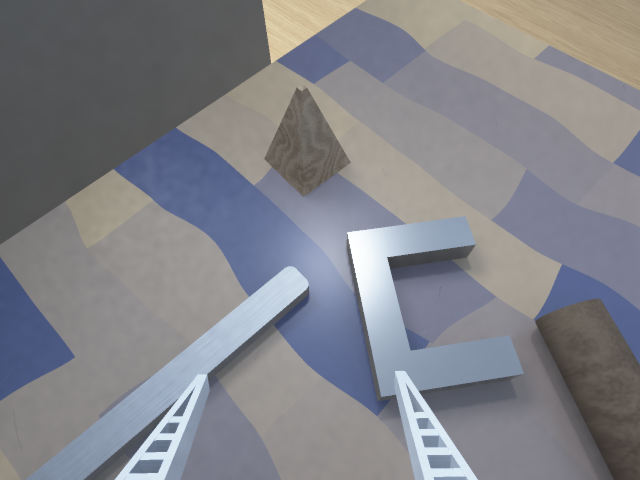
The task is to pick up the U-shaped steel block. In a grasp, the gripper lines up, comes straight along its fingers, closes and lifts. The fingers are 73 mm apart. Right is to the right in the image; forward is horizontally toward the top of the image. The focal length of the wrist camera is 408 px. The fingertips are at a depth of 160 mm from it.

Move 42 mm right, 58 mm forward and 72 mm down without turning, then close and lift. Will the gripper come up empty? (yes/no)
no

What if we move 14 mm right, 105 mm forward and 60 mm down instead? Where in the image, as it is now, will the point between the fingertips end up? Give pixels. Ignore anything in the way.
(331, 224)

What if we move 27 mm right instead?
(369, 380)

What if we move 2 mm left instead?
(297, 380)
